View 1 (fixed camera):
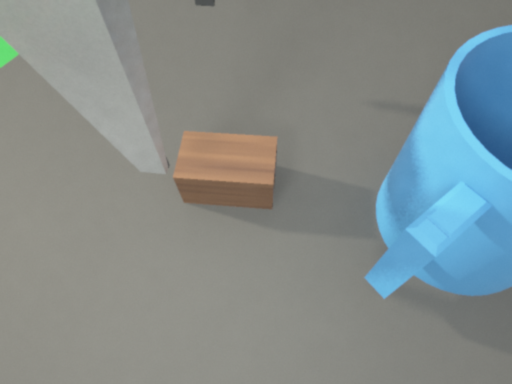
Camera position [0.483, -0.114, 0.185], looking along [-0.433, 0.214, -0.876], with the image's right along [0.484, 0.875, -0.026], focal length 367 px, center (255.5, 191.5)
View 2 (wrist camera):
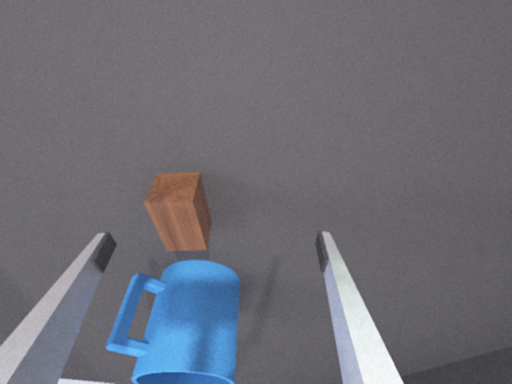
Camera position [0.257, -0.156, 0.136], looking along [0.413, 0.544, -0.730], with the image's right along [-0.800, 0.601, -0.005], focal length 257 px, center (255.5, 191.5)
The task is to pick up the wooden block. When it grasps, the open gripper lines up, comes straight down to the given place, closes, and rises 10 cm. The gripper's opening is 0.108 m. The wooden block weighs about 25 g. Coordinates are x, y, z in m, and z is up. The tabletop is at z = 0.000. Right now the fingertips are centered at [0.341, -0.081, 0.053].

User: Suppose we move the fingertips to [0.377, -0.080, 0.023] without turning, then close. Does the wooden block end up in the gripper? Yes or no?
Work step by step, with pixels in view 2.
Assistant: Open fingertips: [103, 221] and [262, 220]
Their height above the table: 0.023 m
Way in: clear.
The fingers overlap it by 0.005 m from their tips.
Width at the pads: 0.029 m
Once gripped, the pads press on it head-on.
Weight: about 25 g
Center of mass: [182, 213], 0.002 m horizontally from the middle of where it's gripped
The pads can hold that.
Answer: Yes
